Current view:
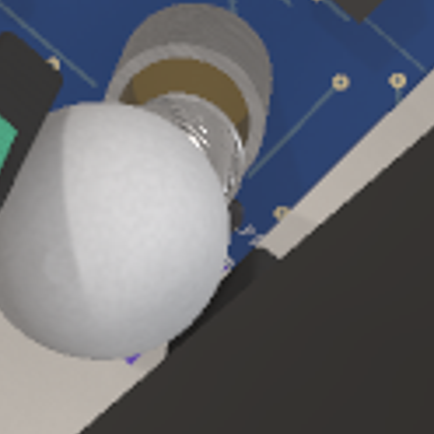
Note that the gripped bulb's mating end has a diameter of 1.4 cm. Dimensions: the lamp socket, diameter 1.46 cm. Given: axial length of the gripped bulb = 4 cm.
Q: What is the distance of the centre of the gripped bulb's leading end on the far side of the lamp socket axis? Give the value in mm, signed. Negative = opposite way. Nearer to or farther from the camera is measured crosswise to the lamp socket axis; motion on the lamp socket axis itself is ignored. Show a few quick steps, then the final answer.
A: Leading end at [182, 156], lamp socket at [182, 121]
Gap along the axis ≈ 8.9 mm
Pushed straight in, it lands at [190, 126]
Its miss has a component of 2.8 px further from the camera
Scale that way ≈ 8.59 px/mm
Offset = 2.8 / 8.59 = 0.3 mm
Answer: 0.3
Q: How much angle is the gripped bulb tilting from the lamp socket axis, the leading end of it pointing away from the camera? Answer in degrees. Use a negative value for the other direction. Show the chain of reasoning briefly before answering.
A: Leading end at [182, 156]
30 mm back along its center line: [97, 233]
If it were straight, that would be at [147, 281]
The difference has a component of 28.1 px nearer to the camera
At about 10.2 px/mm, that's 28.1 / 10.2 = 2.8 mm
Its tail end leans asin(2.8 / 30) = 5° that way, so its leading end points further from the camera
Answer: 5
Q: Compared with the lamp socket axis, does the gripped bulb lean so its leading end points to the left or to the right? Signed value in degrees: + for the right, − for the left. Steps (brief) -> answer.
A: Leading end at [182, 156]
30 mm back along its center line: [97, 233]
If it were straight, that would be at [147, 281]
The difference has a component of 61.6 px to the left
At about 11.28 px/mm, that's 61.6 / 11.28 = 5.5 mm
Its tail end leans asin(5.5 / 30) = 11° that way, so its leading end points to the right
Answer: 11
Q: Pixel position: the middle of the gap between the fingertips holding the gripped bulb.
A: [118, 206]
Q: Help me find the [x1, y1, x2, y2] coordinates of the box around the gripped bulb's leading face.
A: [120, 93, 245, 218]
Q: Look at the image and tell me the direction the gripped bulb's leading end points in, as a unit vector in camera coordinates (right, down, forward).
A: [0.30, -0.17, 0.94]
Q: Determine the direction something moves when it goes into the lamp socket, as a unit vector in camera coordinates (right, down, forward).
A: [0.15, -0.31, 0.94]
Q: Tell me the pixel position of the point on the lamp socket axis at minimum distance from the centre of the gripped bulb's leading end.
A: [173, 151]
